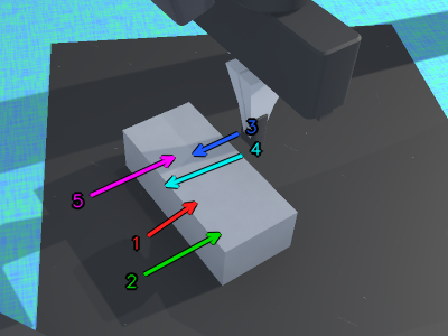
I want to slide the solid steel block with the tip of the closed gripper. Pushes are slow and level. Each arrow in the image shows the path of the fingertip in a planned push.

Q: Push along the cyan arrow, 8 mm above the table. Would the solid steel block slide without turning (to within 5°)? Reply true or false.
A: false
